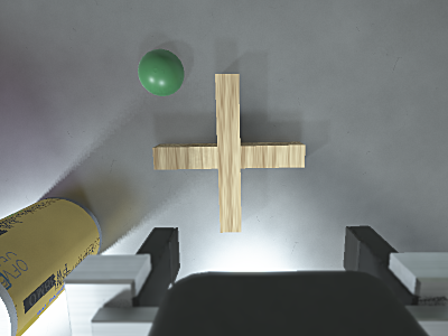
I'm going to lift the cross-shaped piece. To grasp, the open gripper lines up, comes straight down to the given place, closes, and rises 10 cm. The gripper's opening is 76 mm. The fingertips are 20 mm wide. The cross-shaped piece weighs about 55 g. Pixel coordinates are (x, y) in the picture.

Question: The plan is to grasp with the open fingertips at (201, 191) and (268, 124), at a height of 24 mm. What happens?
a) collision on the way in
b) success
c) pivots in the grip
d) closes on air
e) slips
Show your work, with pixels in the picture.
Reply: Way in: clear.
Between the pads: nothing. They close 3 mm short of it.
Answer: d
